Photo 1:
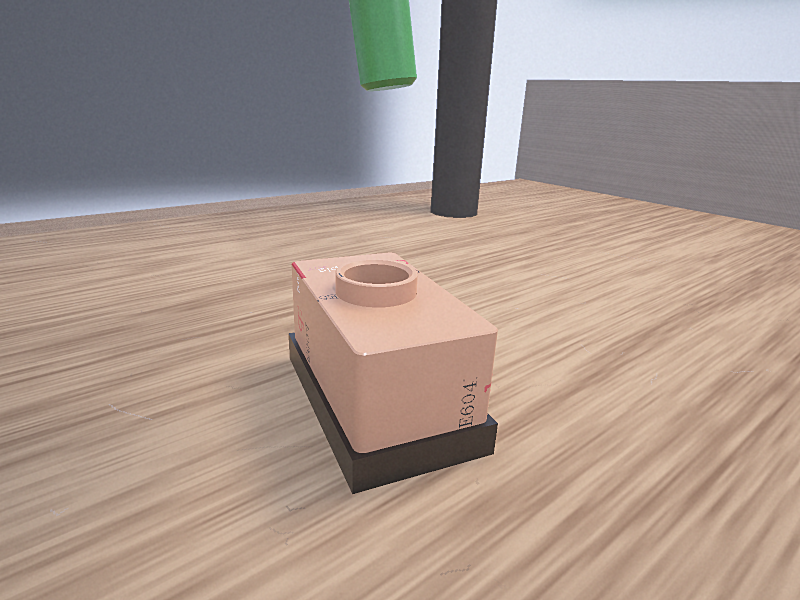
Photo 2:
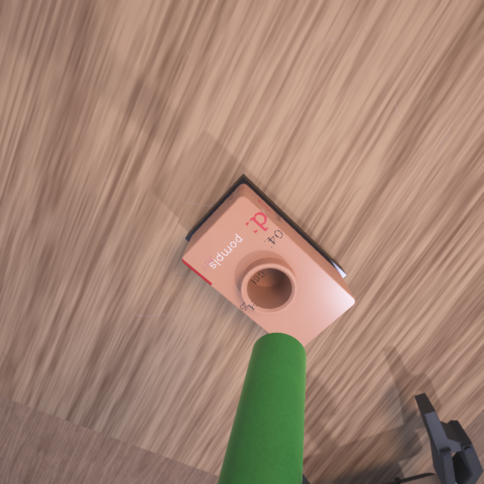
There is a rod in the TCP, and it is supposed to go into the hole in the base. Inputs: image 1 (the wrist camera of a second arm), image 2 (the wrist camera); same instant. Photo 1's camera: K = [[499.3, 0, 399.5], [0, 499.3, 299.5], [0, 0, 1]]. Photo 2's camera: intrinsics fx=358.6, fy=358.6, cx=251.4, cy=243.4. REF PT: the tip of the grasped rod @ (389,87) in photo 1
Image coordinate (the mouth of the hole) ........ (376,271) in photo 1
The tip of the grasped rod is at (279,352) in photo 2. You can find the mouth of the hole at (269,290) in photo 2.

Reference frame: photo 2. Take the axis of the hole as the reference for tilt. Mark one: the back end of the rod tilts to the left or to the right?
left
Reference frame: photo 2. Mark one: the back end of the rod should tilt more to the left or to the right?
right
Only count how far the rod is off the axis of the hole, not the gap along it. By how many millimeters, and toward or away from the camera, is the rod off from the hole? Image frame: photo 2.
7.7 mm toward the camera.
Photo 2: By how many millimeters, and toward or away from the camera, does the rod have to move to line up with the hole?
7.7 mm away from the camera.
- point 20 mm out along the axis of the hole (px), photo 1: (377,219)
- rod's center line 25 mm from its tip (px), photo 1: (379,6)
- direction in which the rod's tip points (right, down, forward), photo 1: [0.12, 0.94, 0.33]
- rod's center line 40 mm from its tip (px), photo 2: (265,446)
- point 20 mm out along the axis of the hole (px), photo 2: (271,308)
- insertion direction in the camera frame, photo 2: [-0.01, -0.34, 0.94]
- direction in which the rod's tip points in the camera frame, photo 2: [0.16, -0.34, 0.93]
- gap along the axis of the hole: 65.0 mm
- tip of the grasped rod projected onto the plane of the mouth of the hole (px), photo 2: (269,277)
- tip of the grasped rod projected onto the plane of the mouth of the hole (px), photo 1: (384,265)
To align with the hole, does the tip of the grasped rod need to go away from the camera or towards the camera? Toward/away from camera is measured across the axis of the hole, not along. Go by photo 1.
towards
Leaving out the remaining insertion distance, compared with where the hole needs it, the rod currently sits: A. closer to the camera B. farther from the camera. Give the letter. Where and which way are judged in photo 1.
B
